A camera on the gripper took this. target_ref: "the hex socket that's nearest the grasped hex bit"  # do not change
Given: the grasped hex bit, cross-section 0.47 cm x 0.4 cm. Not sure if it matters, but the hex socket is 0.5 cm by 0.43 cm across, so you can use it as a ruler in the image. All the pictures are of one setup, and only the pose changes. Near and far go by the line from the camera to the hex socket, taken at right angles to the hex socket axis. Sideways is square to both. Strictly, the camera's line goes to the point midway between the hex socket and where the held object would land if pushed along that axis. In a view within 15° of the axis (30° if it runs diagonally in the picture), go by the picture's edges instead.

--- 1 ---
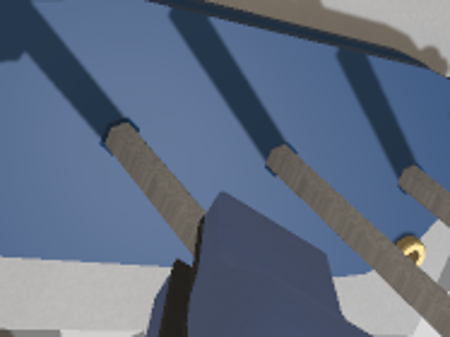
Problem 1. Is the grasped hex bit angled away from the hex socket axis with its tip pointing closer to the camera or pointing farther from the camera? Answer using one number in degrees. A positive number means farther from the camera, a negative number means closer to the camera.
0
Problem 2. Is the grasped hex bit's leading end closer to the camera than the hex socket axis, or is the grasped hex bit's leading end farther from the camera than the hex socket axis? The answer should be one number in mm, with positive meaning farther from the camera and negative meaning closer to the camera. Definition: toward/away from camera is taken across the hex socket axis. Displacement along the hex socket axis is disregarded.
0.0
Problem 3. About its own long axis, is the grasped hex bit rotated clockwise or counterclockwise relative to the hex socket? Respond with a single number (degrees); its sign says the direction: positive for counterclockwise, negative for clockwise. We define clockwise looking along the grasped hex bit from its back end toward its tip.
0
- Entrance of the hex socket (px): [119, 136]
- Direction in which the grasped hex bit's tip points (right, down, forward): [-0.49, -0.30, 0.82]
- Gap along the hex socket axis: 0.2 mm

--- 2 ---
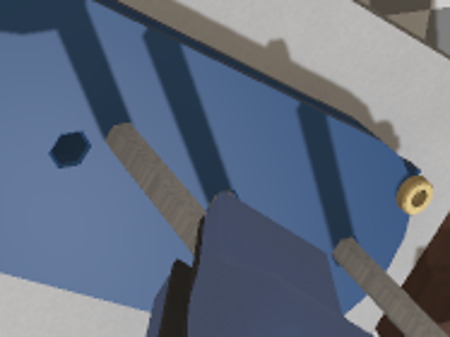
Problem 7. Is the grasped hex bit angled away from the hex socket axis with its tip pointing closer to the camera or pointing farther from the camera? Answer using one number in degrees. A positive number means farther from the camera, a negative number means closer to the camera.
1
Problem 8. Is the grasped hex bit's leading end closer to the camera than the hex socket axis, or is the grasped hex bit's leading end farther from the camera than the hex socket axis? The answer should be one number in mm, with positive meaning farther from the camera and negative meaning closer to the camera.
3.0
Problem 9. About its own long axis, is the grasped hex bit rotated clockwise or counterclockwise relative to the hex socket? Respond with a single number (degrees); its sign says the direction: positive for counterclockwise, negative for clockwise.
3
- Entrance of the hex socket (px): [70, 149]
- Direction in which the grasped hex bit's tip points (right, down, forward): [-0.49, -0.30, 0.82]
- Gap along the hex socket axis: 0.2 mm

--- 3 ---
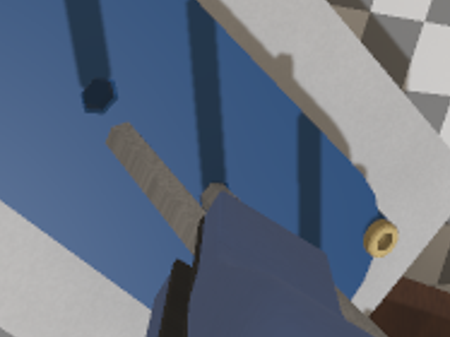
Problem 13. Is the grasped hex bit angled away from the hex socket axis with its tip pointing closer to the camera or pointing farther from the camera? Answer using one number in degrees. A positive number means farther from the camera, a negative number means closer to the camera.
-2
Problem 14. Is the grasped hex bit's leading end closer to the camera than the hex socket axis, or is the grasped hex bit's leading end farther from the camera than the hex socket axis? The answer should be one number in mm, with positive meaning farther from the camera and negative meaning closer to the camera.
2.4
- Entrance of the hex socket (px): [99, 96]
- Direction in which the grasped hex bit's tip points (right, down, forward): [-0.49, -0.30, 0.82]
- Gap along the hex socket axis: 6.8 mm

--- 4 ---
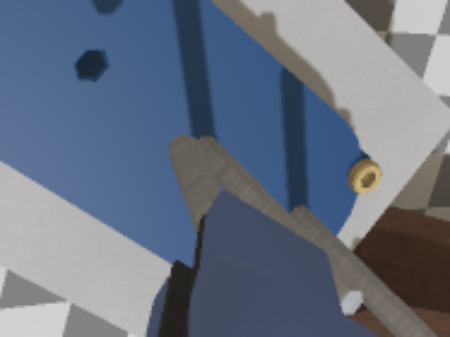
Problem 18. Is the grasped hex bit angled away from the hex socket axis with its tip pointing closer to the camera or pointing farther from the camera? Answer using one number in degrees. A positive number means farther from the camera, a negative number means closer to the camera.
17
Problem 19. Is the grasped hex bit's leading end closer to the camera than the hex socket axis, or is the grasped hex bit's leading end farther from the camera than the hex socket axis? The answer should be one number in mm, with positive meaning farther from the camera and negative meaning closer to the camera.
7.6
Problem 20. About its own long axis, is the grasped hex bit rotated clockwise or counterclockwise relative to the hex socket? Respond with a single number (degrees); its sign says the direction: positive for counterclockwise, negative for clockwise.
-11
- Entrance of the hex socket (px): [91, 65]
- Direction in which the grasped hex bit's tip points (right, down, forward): [-0.22, -0.20, 0.96]
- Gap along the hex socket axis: 18.8 mm

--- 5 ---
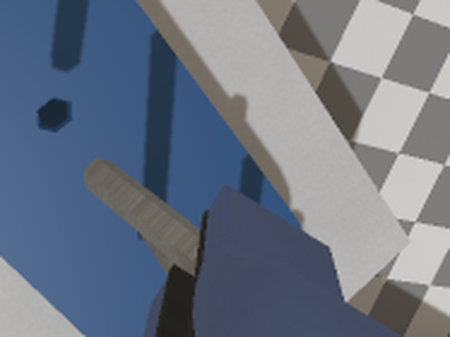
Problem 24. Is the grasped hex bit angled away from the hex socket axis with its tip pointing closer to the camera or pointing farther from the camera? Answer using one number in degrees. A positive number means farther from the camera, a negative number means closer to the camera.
3
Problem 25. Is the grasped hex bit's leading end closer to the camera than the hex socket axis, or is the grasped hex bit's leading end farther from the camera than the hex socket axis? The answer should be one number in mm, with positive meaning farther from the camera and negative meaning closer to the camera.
2.6
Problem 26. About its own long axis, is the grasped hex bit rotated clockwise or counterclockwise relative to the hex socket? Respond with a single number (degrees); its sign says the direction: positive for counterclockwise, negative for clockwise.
-1
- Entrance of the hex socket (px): [54, 114]
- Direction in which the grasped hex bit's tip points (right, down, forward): [-0.58, -0.17, 0.80]
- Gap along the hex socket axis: 13.1 mm

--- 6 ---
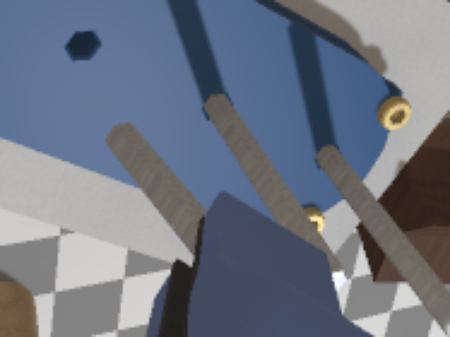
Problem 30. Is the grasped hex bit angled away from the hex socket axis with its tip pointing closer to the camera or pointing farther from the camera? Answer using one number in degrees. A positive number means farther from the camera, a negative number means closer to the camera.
4
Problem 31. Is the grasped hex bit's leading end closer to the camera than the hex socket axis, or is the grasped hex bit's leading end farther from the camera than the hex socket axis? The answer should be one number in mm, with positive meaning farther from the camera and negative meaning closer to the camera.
0.6
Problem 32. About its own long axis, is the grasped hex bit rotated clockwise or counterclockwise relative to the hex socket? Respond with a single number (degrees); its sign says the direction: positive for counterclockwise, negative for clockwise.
0
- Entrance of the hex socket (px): [83, 45]
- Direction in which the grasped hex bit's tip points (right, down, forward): [-0.49, -0.30, 0.82]
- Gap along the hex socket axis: 21.3 mm

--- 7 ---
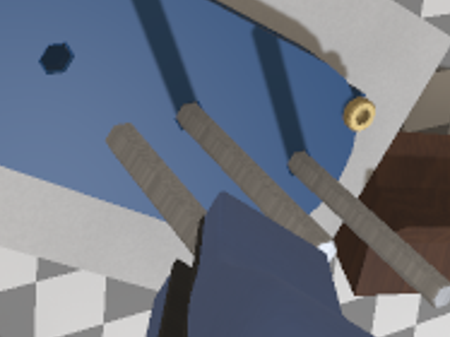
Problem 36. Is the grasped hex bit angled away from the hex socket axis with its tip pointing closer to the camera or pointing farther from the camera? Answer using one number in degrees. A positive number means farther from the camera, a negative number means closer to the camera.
0
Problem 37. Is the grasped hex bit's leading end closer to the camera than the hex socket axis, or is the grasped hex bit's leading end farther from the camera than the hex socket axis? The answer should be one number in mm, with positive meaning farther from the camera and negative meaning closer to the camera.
0.0
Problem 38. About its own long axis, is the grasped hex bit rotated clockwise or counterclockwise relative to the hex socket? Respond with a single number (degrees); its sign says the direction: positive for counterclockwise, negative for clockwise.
0
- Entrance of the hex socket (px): [56, 58]
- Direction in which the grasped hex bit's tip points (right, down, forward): [-0.49, -0.30, 0.82]
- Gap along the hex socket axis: 25.0 mm

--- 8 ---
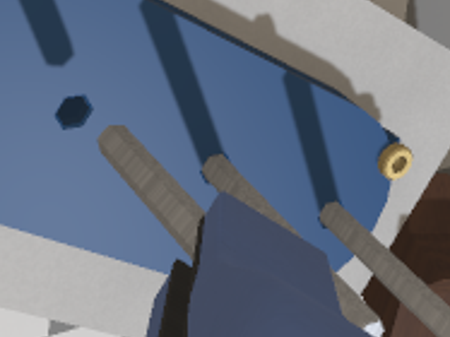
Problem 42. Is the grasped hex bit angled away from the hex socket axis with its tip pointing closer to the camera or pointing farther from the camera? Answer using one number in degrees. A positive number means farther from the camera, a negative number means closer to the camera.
-2
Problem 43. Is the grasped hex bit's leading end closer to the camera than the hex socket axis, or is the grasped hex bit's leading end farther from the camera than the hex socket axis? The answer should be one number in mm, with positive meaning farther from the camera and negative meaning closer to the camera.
-0.7
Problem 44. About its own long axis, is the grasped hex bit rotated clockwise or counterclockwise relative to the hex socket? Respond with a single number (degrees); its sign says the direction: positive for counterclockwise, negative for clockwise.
-13
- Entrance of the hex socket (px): [74, 112]
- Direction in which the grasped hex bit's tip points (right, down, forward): [-0.53, -0.30, 0.79]
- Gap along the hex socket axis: 11.0 mm
